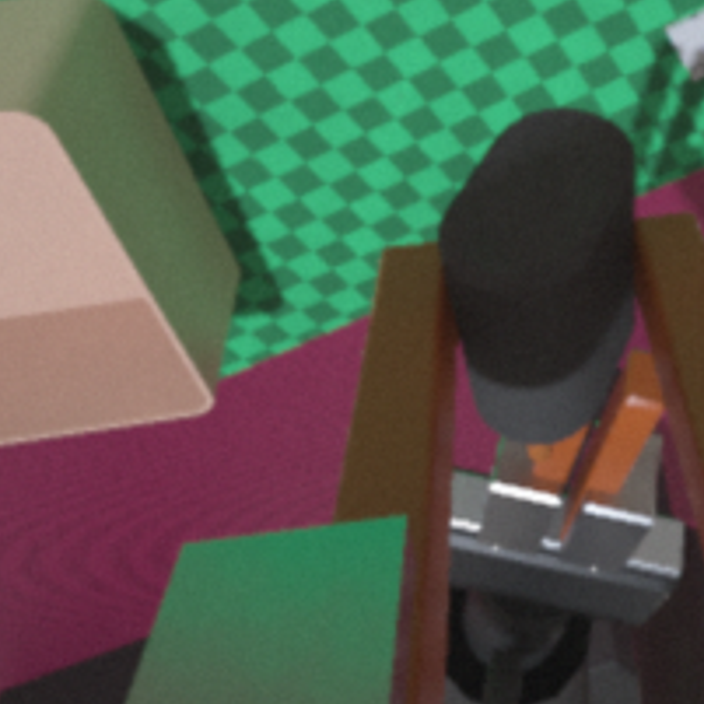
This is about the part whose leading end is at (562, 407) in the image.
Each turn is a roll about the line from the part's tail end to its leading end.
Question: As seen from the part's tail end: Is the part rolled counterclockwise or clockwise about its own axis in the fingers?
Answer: Clockwise
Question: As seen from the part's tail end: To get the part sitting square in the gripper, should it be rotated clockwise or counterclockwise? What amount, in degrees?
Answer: Counterclockwise, 30°
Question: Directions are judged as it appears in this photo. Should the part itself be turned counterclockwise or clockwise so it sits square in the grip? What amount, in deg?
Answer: Counterclockwise, 30°
